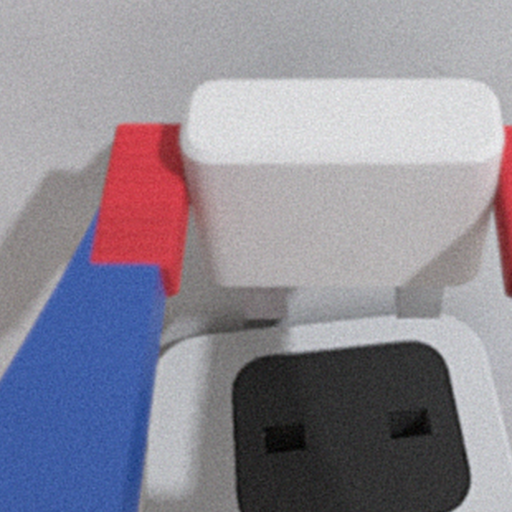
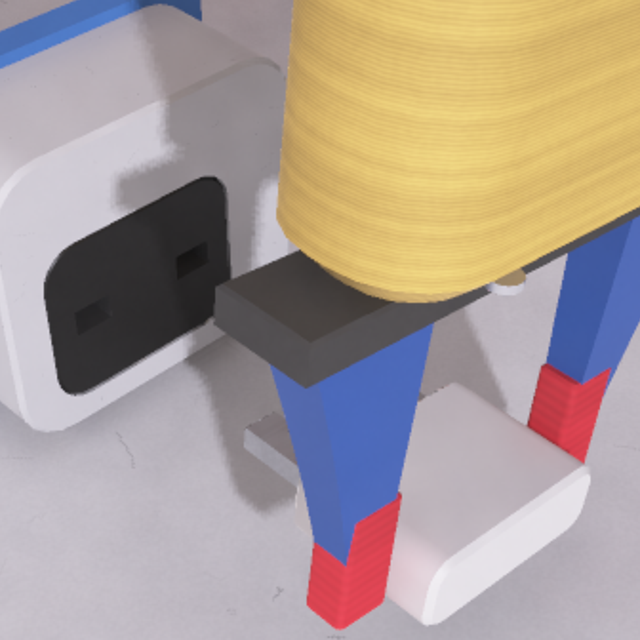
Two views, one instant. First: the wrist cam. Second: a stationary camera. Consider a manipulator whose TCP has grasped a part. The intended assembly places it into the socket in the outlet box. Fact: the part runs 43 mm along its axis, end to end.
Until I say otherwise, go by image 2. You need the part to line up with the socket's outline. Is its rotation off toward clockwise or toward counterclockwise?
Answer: It's off toward clockwise.
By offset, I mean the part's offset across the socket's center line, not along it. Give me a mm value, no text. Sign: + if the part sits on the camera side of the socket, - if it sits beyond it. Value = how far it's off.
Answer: -1
